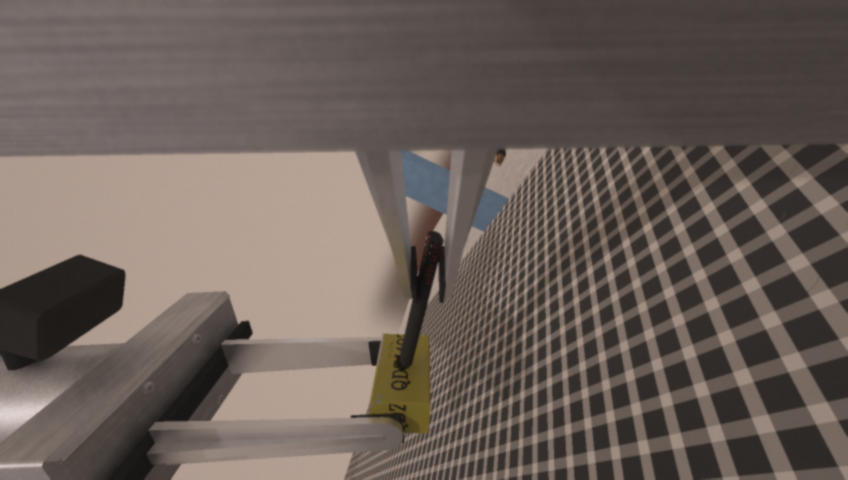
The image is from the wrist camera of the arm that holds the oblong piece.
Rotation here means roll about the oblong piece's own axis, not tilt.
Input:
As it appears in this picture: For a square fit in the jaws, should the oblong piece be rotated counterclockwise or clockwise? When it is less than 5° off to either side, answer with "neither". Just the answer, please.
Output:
Clockwise
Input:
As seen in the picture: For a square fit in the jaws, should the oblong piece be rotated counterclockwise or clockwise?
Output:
Clockwise
